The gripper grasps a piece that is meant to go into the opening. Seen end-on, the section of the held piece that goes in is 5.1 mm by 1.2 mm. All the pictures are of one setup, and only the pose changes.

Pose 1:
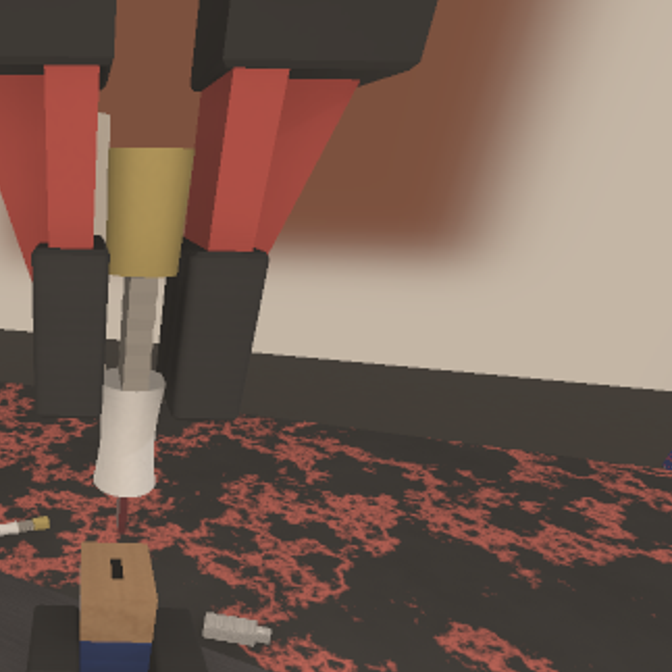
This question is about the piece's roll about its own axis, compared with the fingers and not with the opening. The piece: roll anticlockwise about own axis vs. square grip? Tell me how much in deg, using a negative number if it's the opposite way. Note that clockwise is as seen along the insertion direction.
0
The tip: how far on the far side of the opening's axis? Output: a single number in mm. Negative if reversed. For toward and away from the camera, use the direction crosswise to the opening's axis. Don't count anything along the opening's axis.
0
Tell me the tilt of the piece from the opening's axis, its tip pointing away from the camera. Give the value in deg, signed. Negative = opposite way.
0
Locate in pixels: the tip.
[120, 525]

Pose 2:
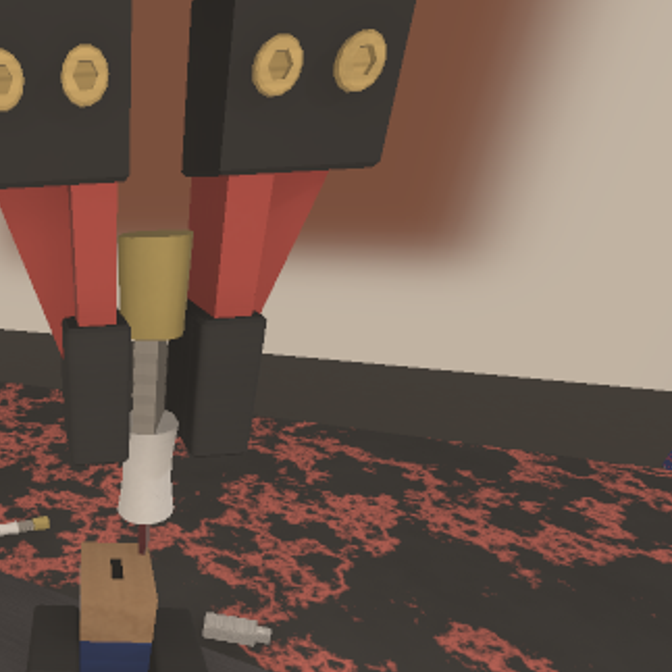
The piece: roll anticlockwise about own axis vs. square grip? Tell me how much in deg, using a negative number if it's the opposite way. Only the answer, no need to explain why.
-20
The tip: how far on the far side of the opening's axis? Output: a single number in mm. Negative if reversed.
7
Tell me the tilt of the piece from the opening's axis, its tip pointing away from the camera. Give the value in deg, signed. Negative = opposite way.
1
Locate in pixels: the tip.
[143, 547]

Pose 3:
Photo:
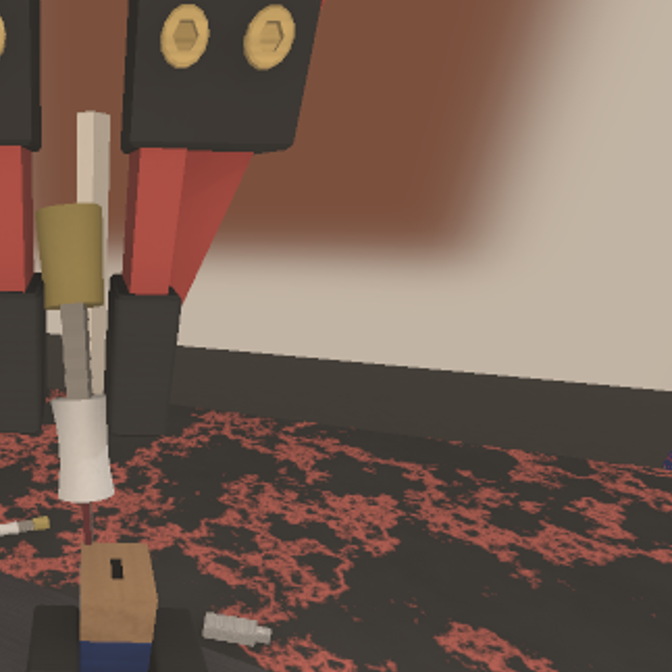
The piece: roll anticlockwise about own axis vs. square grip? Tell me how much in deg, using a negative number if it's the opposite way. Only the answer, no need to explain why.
-5
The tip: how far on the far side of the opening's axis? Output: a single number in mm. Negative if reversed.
2
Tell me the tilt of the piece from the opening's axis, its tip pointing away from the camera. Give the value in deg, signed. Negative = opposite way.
-15
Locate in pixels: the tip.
[89, 540]

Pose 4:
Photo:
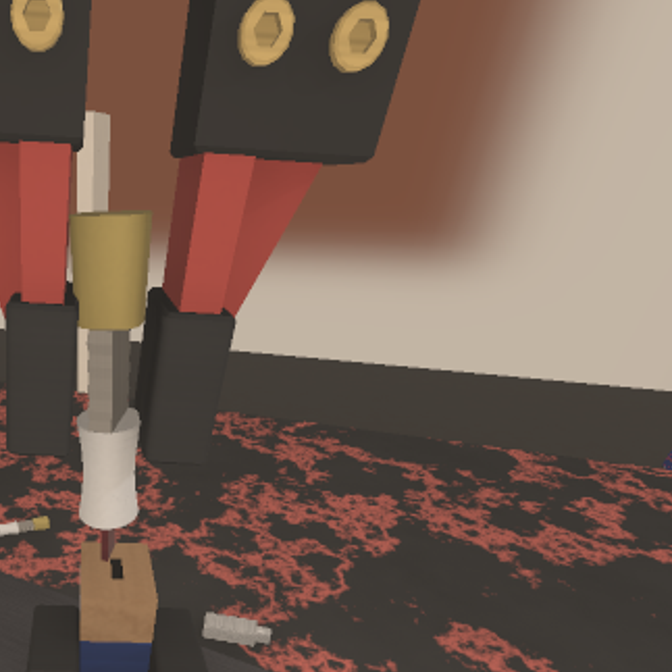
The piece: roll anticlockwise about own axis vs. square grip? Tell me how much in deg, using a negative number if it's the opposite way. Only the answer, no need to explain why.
-17
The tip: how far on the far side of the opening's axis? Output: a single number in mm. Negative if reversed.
1
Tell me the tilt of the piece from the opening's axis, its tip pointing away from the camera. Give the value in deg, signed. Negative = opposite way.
0
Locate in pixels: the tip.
[108, 552]

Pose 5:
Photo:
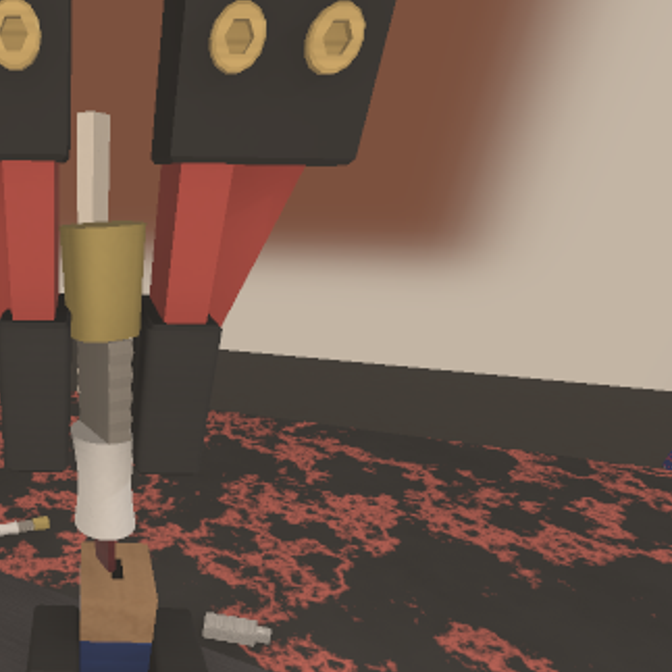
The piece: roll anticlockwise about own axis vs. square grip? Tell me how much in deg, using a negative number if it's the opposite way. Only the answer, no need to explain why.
23
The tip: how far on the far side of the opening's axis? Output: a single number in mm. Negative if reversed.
-1
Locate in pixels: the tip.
[105, 563]
